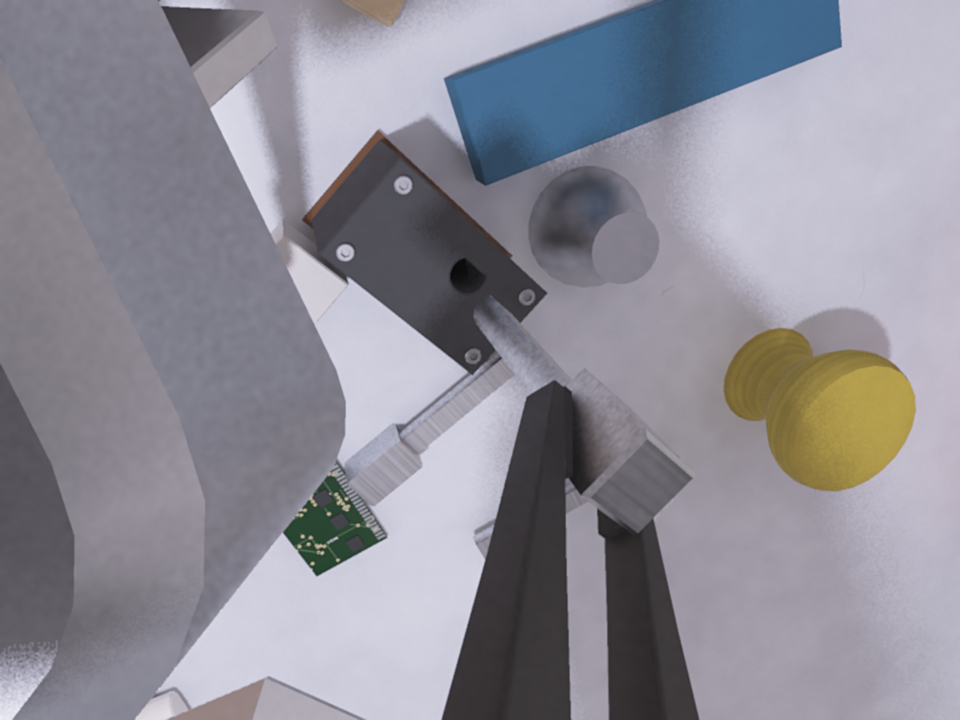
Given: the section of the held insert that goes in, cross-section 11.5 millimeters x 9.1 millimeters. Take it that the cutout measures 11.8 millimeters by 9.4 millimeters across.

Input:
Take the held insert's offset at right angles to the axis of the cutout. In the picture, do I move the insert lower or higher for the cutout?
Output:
Move it higher in the picture.
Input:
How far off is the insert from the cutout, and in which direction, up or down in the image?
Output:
4.8 mm down
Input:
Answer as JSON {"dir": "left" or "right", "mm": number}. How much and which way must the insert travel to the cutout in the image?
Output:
{"dir": "left", "mm": 1.6}
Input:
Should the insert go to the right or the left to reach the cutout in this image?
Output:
The left
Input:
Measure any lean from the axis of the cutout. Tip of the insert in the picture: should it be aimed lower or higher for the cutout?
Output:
lower
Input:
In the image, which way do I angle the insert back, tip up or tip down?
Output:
Tip down
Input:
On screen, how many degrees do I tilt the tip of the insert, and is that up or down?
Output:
2°, down
